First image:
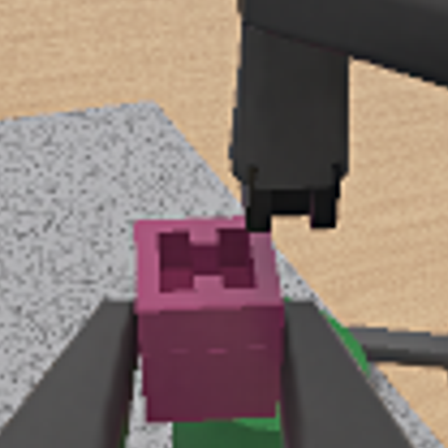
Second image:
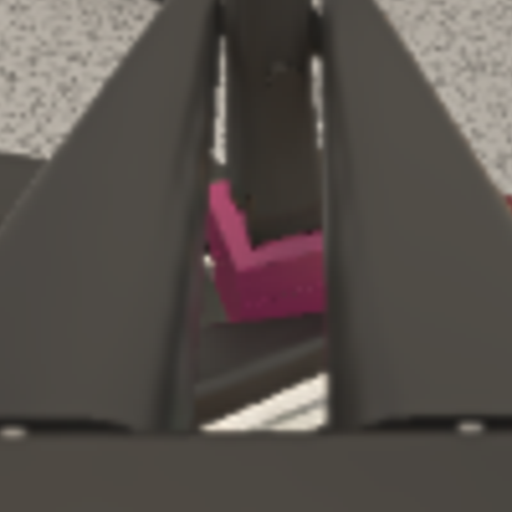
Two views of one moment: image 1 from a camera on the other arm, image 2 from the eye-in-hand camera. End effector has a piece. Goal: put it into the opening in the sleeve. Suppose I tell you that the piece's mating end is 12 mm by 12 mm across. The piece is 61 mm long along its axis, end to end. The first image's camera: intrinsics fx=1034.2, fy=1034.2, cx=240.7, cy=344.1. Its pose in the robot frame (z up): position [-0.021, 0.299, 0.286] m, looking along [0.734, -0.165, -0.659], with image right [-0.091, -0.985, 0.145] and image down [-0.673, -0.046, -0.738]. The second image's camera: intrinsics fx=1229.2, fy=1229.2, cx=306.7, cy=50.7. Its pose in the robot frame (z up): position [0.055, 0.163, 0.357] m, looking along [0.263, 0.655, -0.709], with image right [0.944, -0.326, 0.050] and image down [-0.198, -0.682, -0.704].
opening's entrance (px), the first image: (205, 259)
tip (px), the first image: (285, 205)
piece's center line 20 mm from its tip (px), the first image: (293, 73)
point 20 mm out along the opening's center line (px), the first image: (204, 142)
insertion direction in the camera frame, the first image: [-0.01, 0.72, 0.70]
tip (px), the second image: (277, 210)
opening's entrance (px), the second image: (279, 210)
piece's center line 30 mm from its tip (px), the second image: (268, 56)
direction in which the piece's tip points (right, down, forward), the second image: [0.03, 0.78, 0.62]
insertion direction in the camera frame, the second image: [0.02, 0.78, 0.62]
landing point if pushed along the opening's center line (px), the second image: (280, 262)
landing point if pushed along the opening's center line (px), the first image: (282, 270)
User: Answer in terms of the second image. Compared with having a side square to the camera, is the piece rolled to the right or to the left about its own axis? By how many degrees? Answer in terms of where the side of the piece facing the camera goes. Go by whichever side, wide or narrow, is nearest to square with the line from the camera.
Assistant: right, 16 degrees
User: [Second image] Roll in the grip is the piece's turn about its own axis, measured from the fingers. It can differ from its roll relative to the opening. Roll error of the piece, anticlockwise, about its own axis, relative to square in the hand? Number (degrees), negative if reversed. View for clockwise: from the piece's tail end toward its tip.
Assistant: 19
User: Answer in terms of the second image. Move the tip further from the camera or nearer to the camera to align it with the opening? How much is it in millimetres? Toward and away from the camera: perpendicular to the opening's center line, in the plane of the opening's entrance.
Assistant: further, 11.3 mm
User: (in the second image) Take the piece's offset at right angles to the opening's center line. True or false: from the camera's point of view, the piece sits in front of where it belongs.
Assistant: True
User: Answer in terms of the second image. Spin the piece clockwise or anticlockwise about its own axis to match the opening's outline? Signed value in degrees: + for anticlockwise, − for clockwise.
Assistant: 0
